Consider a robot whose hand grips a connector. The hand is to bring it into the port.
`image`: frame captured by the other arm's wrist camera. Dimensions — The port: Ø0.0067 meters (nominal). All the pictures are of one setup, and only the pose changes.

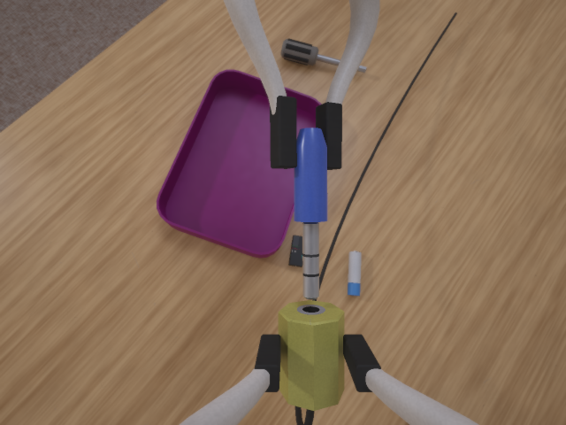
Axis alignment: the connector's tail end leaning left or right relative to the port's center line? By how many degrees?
0°
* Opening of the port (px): x=311, y=309
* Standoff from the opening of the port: 4.6 mm

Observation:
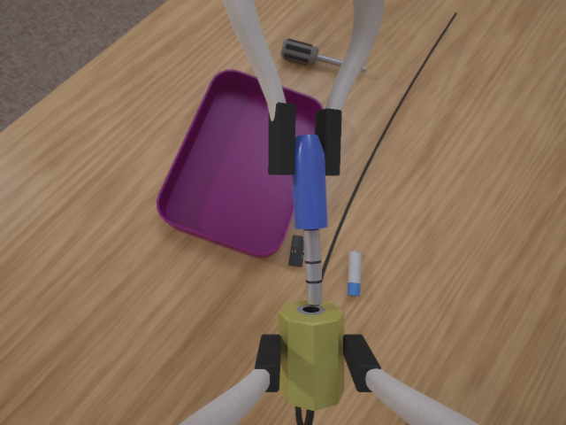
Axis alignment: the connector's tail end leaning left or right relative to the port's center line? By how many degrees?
Left, 3°
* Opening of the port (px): x=311, y=309
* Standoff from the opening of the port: 2.2 mm

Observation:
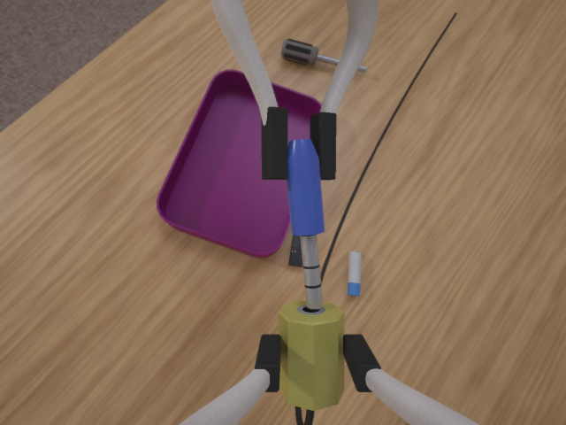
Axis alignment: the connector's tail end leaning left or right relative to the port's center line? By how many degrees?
Left, 5°
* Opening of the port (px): x=311, y=309
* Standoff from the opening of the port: 0.5 mm

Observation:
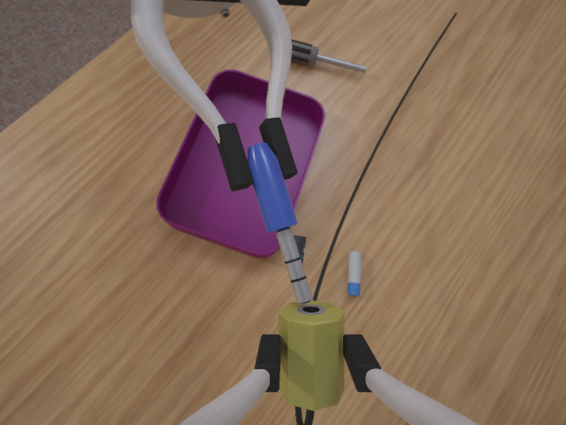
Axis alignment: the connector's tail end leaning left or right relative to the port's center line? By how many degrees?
Left, 17°
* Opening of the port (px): x=311, y=309
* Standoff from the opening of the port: 2.9 mm

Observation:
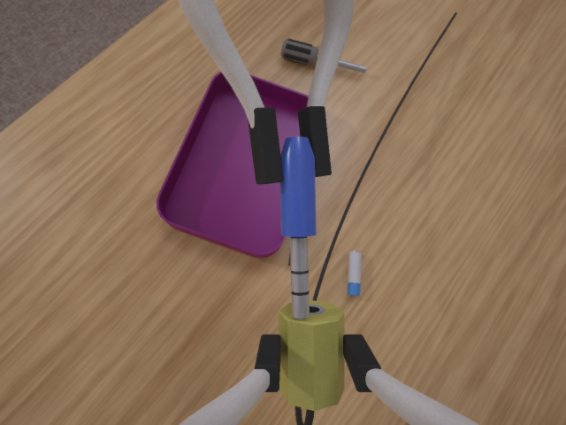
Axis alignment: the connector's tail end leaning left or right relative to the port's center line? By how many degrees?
Left, 1°
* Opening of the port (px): x=311, y=309
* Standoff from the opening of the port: 0.2 mm

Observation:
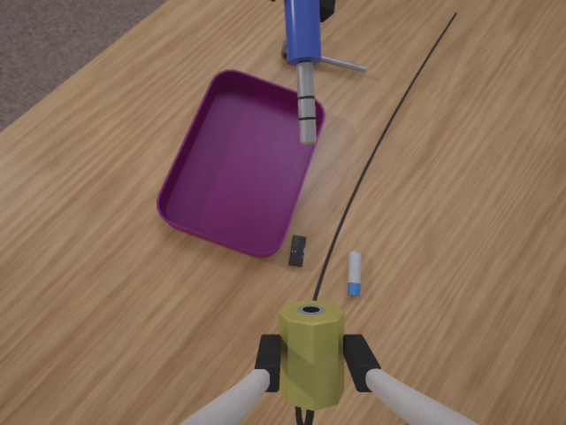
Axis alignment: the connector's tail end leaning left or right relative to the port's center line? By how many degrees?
Left, 3°
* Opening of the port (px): x=311, y=309
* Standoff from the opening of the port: 63.8 mm
